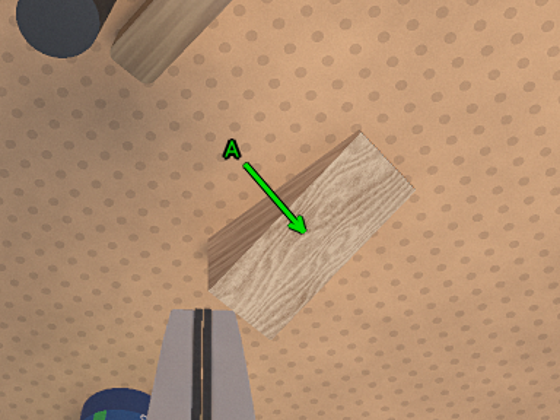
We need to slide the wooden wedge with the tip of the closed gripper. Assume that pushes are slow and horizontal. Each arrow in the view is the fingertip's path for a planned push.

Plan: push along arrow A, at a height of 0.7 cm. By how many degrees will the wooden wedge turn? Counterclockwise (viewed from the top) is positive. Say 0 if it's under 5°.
-31
